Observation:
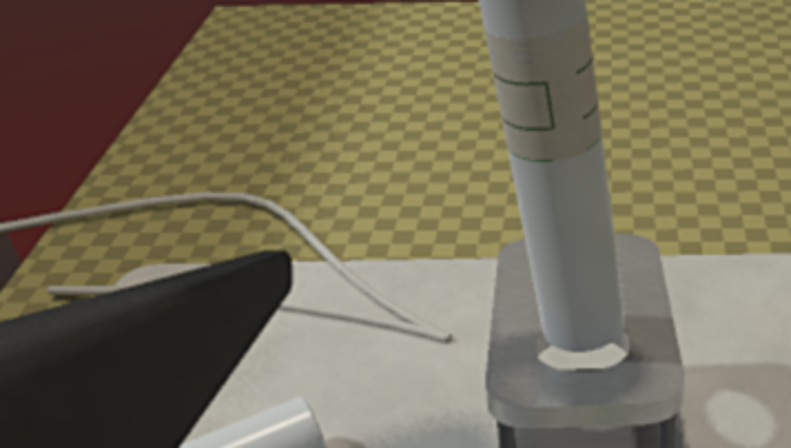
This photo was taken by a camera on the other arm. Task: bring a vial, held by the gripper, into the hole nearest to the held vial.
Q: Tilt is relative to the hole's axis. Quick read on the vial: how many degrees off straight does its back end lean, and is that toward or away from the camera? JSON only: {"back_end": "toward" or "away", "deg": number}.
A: {"back_end": "toward", "deg": 8}
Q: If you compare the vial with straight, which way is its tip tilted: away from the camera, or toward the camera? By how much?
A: Away from the camera, 8 degrees
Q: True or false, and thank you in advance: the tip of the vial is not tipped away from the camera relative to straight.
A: False
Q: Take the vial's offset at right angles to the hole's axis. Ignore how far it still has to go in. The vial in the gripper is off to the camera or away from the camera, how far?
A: Away from the camera, 4.0 mm.
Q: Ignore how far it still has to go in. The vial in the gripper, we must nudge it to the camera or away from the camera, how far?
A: To the camera, 4.0 mm.
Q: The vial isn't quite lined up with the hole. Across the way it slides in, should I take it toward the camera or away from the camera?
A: toward
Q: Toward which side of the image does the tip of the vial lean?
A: Right
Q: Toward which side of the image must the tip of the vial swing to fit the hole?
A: Left
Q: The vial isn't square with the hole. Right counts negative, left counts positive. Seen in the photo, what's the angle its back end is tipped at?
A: 5°
